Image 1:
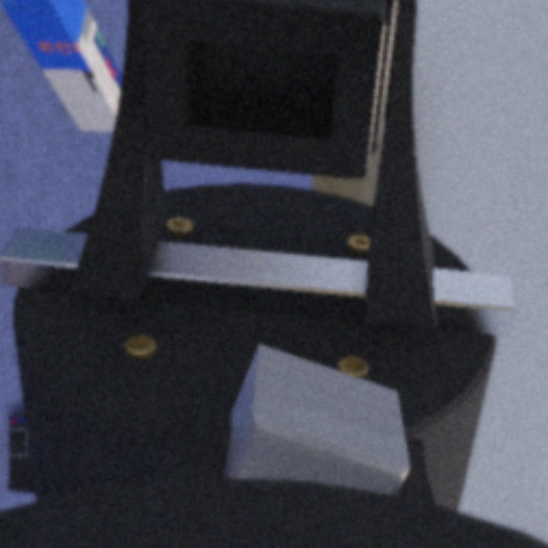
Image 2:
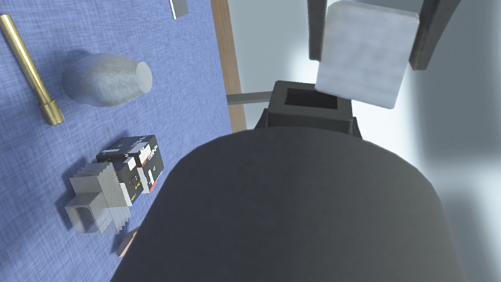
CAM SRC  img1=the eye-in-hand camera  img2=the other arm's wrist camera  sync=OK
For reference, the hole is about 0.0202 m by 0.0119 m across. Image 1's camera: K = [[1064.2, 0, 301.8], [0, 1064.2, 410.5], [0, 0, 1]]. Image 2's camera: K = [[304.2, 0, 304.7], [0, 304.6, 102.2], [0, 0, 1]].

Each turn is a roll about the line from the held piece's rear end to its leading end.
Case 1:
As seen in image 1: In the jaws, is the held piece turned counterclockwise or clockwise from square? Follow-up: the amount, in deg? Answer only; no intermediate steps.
clockwise, 16°

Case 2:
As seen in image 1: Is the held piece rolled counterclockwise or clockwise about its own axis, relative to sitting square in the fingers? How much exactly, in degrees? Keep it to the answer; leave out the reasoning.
clockwise, 16°

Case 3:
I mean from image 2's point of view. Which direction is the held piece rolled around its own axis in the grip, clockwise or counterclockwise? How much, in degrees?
clockwise, 16°

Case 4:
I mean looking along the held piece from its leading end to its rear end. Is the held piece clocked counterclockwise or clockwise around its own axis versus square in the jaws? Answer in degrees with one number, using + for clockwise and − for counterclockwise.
-16
